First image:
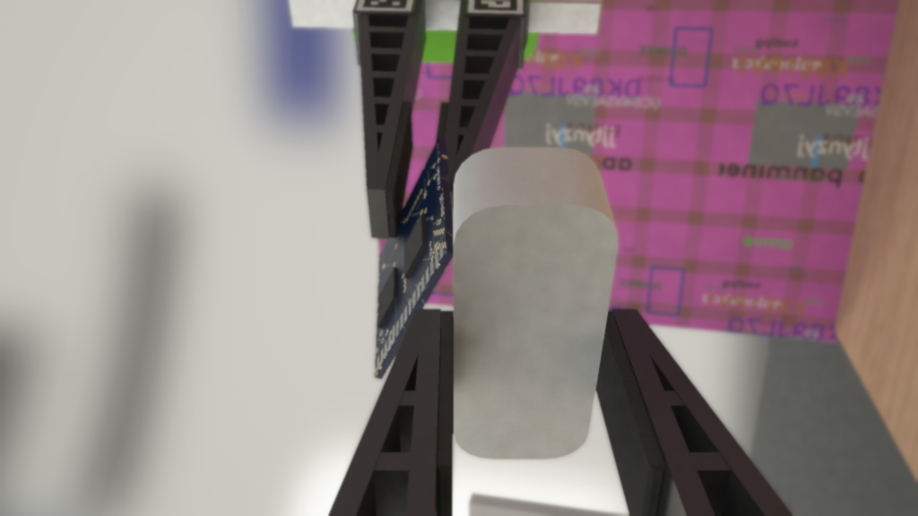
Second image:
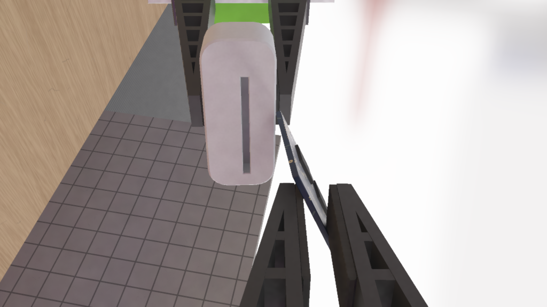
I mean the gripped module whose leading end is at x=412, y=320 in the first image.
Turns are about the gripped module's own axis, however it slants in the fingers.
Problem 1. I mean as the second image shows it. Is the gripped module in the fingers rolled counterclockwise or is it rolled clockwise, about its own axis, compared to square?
counterclockwise
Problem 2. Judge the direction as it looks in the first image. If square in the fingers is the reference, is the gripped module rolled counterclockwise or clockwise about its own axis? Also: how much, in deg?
clockwise, 24 deg
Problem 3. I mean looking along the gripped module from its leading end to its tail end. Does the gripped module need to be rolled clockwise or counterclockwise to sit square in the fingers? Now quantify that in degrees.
counterclockwise, 24 deg
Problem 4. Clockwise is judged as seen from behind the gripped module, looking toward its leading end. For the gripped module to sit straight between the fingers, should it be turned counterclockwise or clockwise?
clockwise
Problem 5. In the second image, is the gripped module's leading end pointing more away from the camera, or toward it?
away
